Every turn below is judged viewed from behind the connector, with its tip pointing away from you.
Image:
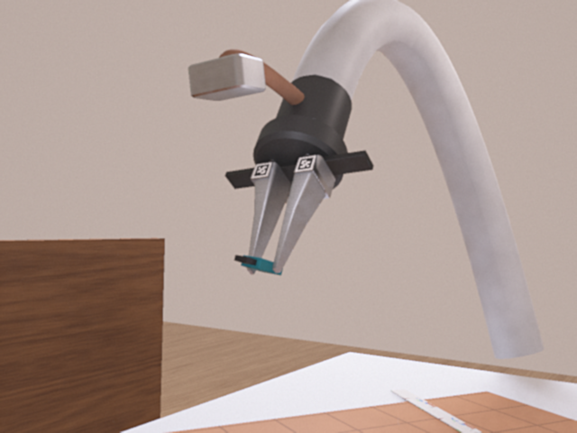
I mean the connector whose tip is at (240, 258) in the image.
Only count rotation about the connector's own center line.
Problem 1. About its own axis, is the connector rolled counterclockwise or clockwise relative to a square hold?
Counterclockwise

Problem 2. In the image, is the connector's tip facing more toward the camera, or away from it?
Toward
